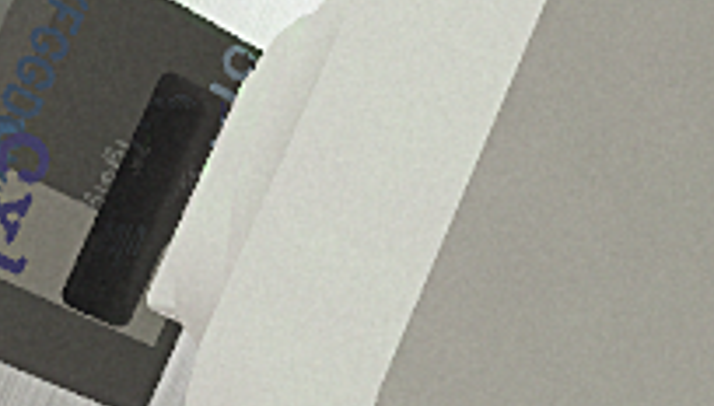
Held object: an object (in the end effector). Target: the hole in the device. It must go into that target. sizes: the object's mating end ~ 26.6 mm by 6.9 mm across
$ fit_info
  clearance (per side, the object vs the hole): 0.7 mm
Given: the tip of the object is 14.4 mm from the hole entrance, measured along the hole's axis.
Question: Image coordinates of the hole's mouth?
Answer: (145, 199)
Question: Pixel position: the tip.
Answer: (224, 200)
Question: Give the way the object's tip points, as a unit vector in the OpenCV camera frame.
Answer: [-0.50, -0.09, 0.86]
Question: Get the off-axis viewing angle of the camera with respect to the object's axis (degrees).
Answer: 20°
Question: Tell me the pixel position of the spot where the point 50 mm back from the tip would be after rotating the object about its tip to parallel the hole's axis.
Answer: (459, 206)
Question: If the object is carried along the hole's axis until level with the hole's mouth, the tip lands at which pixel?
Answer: (177, 199)
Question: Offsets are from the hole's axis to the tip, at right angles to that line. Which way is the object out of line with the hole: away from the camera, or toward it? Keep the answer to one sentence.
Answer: It is out of line away from the camera.
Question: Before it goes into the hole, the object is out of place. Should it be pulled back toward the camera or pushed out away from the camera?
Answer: Pulled back
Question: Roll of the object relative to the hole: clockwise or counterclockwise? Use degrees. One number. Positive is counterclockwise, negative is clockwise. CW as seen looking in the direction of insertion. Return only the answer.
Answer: 0
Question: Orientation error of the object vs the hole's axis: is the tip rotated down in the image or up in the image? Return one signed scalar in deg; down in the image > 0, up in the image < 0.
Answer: 0
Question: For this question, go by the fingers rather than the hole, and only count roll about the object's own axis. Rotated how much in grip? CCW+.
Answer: -26°
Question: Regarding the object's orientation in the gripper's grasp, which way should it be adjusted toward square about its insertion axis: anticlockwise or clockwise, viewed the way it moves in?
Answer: Anticlockwise
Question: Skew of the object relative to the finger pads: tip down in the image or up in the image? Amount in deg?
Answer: 0°
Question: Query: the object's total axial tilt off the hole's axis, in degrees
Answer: 0°
